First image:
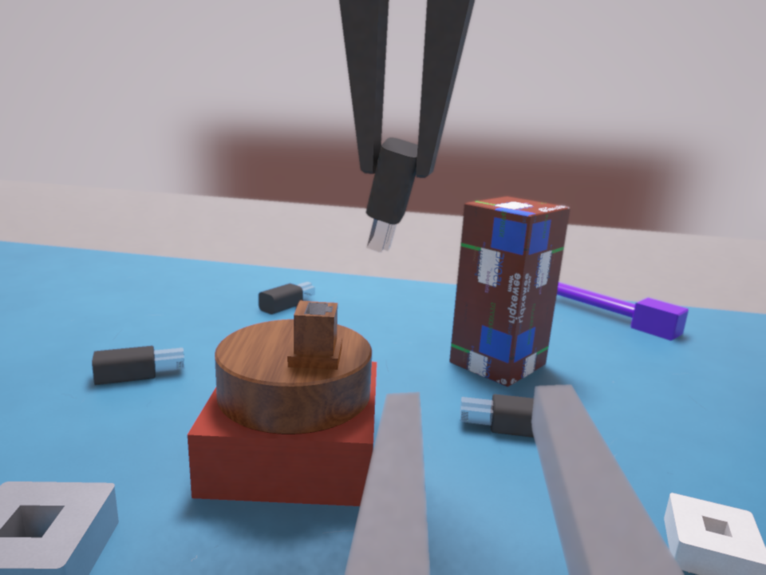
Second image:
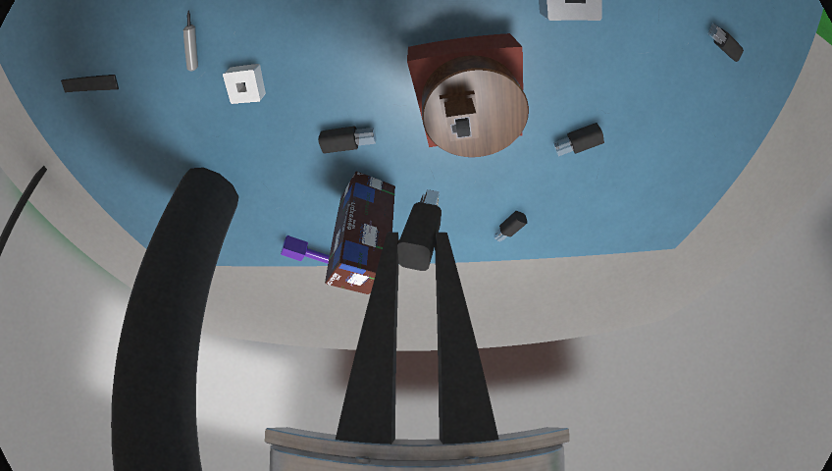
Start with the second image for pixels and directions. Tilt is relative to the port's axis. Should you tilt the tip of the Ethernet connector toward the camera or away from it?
toward
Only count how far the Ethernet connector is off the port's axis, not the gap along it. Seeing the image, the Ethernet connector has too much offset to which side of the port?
The left
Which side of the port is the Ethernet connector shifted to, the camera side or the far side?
The far side, 32.0 mm.
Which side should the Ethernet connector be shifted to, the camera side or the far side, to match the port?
The camera side, 32.0 mm.
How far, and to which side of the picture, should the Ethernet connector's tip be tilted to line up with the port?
11.3° to the left
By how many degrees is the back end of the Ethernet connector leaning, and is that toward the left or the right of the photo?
11.3°, toward the left.
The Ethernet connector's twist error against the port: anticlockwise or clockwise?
The twist error is clockwise.
